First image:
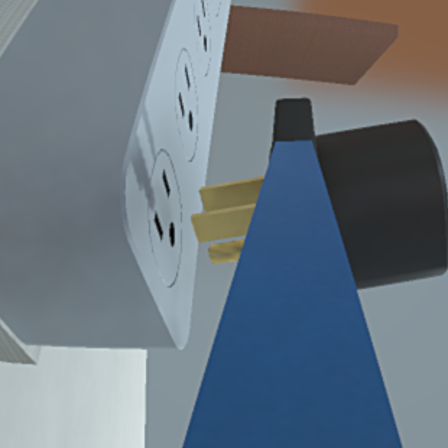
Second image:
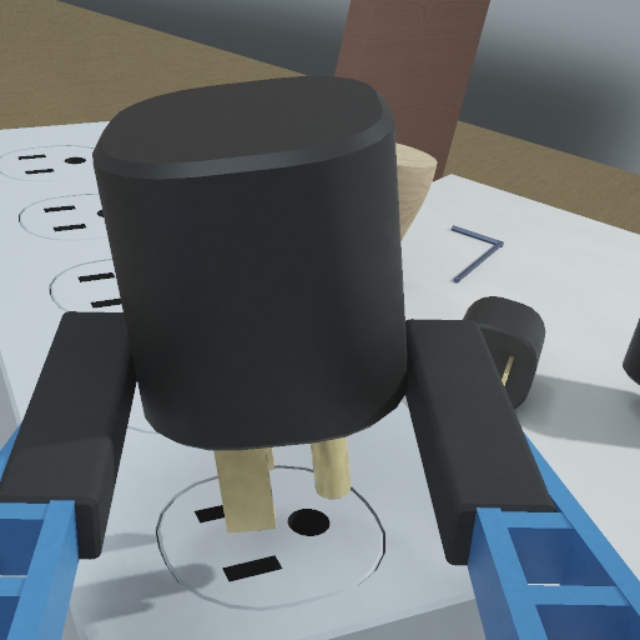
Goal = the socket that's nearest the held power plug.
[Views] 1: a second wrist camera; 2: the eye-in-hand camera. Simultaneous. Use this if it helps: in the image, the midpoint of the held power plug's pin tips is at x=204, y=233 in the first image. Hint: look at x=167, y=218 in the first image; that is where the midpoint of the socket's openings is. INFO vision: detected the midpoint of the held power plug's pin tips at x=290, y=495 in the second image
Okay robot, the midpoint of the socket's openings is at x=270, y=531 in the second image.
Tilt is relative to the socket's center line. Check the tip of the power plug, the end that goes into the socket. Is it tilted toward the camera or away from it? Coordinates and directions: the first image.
Away from it
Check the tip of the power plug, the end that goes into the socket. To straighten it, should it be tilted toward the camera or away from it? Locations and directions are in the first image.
Toward the camera
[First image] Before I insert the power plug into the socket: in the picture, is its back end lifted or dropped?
Lifted
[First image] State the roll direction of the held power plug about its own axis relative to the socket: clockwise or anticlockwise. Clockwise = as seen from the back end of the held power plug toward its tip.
clockwise
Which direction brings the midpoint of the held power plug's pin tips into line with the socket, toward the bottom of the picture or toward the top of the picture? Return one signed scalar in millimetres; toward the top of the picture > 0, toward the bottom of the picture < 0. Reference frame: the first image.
4
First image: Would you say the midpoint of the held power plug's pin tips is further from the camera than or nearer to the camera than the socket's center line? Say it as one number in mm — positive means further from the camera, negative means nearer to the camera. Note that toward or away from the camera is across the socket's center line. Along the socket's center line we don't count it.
-2
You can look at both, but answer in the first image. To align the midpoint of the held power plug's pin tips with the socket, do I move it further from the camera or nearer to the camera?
further
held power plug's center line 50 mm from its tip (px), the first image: x=423, y=197
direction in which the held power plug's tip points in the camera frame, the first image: [-0.98, 0.16, 0.07]
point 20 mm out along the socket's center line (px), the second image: x=275, y=412
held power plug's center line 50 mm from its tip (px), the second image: x=244, y=135
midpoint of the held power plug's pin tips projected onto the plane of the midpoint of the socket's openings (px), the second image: x=287, y=546
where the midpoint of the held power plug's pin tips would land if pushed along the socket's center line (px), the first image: x=166, y=234
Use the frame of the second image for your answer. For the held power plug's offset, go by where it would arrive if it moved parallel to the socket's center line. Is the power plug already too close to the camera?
Yes
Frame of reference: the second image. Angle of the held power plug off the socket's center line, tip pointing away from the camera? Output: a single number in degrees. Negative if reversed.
0
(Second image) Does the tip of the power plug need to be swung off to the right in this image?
No.
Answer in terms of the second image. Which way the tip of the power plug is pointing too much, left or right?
It points too much to the right.
